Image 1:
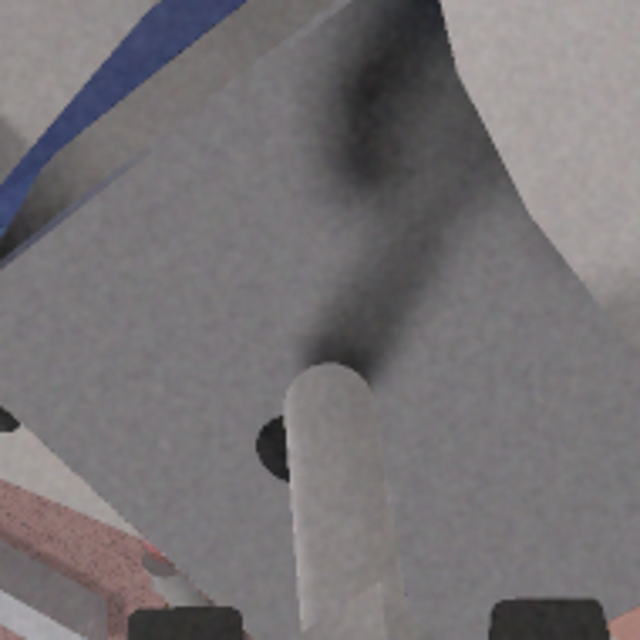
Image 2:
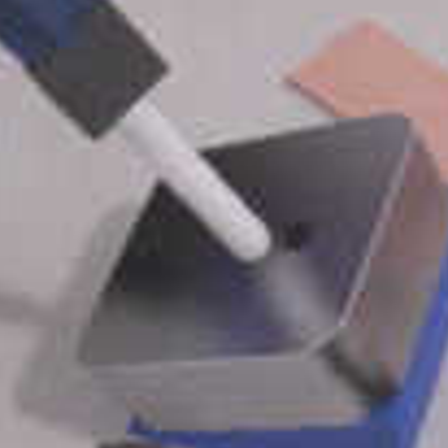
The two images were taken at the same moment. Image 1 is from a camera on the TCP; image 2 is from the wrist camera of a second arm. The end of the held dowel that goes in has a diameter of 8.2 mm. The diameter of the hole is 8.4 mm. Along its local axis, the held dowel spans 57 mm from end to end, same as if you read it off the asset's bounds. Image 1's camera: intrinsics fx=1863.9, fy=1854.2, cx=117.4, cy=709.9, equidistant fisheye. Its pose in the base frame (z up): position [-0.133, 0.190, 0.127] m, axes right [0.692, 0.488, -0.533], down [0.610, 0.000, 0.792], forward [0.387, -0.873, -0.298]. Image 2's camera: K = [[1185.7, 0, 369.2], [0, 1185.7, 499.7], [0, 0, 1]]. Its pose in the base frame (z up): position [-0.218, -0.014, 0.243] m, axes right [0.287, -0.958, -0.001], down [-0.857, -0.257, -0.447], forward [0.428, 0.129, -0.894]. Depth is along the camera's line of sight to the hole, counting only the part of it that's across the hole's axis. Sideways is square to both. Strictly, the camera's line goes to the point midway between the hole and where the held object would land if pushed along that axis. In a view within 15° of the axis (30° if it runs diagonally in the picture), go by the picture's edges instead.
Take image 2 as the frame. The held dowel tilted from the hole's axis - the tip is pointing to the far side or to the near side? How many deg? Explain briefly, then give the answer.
If it were straight, the held dowel would be seen about 56° from end-on
It's seen about 68° from end-on
Its rear end leans 68 - 56 = 12° to the far side, so its tip points to the near side
Answer: 12° to the near side
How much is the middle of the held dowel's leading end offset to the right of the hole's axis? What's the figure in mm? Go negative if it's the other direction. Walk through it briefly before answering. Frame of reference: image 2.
Tip at (262, 253), hole at (296, 235)
Gap along the axis ≈ 0.3 mm
Pushed straight in, it lands at (262, 254)
Its miss has a component of 38.1 px left
Scale that way ≈ 4.78 px/mm
Offset = 38.1 / 4.78 = 8.0 mm
Answer: -8.0
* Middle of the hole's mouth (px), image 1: (299, 450)
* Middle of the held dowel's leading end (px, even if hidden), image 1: (326, 386)
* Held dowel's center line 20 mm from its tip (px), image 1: (341, 508)
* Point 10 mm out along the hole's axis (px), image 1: (282, 515)
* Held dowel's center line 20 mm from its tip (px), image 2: (197, 185)
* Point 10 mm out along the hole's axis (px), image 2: (271, 202)
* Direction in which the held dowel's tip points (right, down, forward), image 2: [0.60, 0.57, 0.56]
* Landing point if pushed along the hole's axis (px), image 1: (327, 384)
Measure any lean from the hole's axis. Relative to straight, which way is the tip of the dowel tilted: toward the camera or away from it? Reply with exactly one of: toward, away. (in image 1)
away
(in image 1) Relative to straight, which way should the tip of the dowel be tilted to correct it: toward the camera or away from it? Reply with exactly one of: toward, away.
toward
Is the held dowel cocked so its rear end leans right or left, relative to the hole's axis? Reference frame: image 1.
Right
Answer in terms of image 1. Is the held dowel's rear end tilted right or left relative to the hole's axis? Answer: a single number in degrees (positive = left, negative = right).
-11
